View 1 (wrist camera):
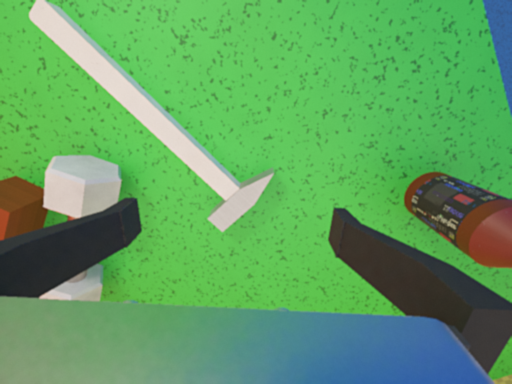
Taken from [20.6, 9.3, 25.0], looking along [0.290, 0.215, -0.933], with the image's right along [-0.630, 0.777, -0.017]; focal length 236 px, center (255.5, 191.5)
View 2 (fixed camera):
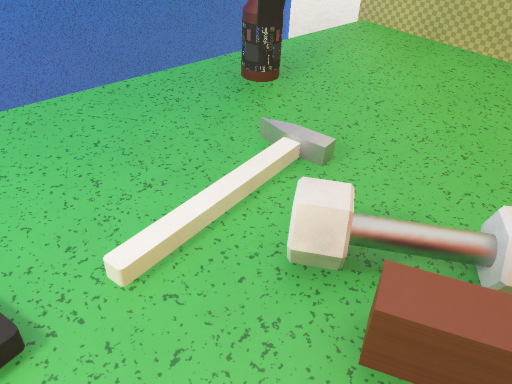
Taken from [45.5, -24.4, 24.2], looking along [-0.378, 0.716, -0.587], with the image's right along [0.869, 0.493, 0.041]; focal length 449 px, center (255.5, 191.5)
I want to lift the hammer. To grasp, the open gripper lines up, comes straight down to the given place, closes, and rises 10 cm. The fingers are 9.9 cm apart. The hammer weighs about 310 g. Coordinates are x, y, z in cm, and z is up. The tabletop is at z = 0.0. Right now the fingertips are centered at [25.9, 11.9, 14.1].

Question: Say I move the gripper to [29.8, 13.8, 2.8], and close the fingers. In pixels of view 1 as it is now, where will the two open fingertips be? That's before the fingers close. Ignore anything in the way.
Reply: [189, 202] and [285, 206]

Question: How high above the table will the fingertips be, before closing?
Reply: 2.8 cm

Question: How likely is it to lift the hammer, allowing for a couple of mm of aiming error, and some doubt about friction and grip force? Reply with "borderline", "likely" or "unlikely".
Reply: unlikely
